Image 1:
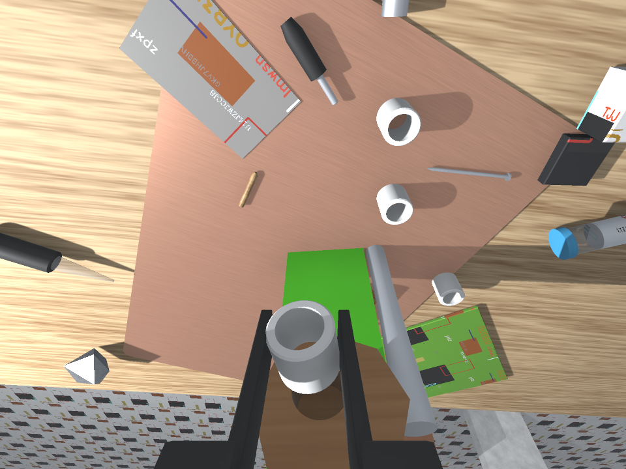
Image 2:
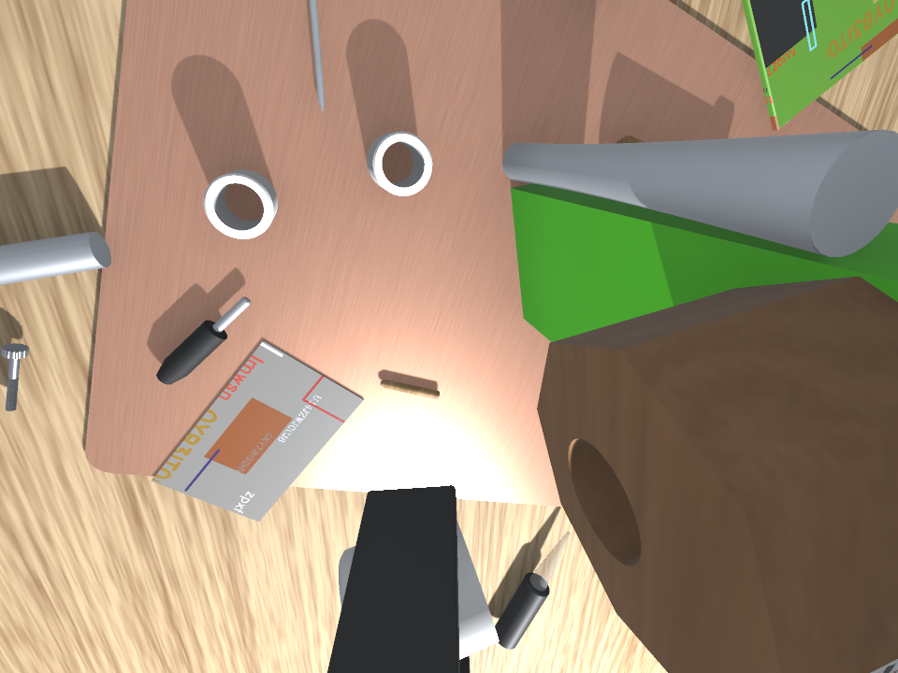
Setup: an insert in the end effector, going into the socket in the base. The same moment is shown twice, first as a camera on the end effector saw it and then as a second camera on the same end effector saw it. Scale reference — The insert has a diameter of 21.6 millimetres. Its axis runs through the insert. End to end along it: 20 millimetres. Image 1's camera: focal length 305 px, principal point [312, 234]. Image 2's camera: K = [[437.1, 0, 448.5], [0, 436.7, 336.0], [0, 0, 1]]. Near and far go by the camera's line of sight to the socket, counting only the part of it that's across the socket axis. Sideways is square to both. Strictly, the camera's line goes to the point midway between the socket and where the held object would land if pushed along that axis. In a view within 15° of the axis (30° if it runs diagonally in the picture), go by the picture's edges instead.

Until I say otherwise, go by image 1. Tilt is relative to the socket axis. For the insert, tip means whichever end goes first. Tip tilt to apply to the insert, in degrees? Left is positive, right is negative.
+4°
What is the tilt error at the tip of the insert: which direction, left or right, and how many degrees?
Right, 4°
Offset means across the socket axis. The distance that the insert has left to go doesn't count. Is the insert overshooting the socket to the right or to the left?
left
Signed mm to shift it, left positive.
-2 mm
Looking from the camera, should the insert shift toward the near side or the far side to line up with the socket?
Far side
